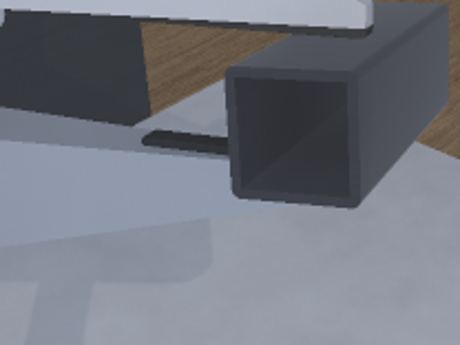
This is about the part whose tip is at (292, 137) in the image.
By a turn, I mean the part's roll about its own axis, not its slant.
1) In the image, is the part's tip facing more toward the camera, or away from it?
Toward
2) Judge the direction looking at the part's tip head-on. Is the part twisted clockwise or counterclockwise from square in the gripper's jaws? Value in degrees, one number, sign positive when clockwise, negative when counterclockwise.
-2.4
